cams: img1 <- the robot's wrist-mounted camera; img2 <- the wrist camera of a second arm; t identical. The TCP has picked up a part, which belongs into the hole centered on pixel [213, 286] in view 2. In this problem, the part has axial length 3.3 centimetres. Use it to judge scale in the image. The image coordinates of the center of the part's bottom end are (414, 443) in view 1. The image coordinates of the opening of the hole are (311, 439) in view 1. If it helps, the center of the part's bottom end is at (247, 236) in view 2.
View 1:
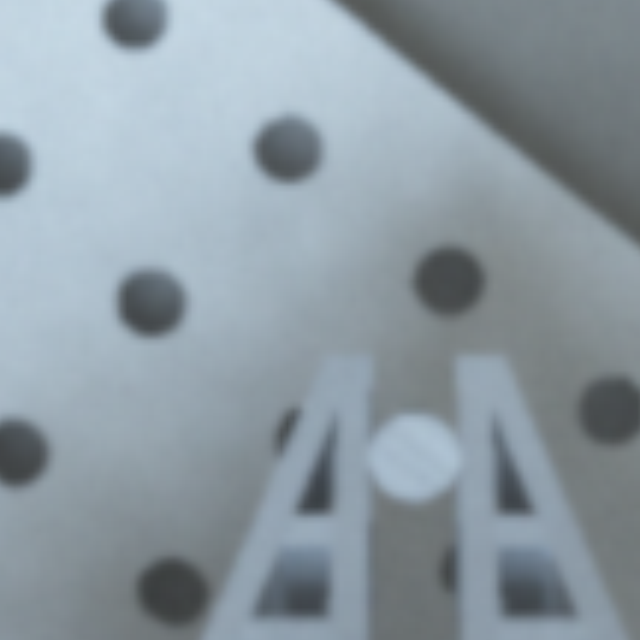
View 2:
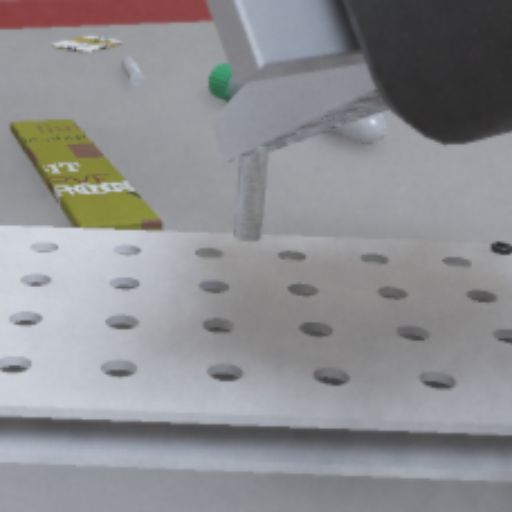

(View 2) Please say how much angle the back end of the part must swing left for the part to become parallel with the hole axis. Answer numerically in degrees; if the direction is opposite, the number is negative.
0

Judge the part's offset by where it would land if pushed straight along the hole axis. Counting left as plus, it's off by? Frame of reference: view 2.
-7.0 mm

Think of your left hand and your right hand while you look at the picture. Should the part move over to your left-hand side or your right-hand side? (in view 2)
It should move over to the left-hand side.

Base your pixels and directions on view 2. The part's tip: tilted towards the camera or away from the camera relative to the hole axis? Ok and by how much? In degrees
0°

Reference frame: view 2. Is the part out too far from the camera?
Yes
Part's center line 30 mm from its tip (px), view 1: (414, 455)
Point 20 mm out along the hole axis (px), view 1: (298, 445)
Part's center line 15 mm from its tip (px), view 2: (252, 175)
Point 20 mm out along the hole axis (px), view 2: (219, 204)
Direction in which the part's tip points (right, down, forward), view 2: [-0.03, 0.93, 0.37]
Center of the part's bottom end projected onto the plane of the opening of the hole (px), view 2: (244, 276)
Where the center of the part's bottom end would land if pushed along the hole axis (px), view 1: (414, 440)
